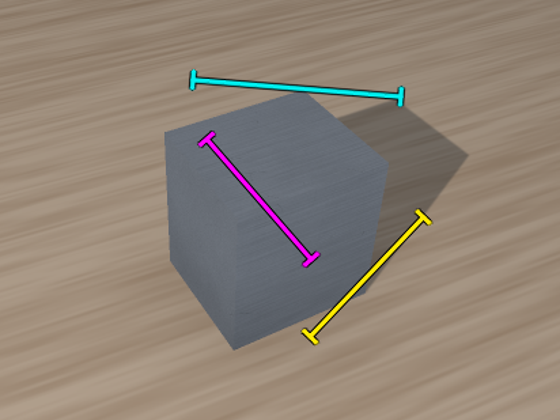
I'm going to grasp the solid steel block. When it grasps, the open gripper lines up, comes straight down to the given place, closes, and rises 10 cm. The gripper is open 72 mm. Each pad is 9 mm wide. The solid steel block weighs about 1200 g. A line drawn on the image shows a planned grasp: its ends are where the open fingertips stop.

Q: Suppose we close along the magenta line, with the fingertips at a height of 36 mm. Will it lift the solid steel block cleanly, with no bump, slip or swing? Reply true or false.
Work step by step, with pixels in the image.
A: Open fingertips: [206, 139] and [311, 259]
Way in: clear.
The fingers overlap it by 24 mm from their tips.
Width at the pads: 48 mm
Once gripped, the pads press on it head-on.
Weight: about 1200 g
Center of mass: [269, 216], 3 mm horizontally from the middle of where it's gripped
The pads can hold that.
Answer: true
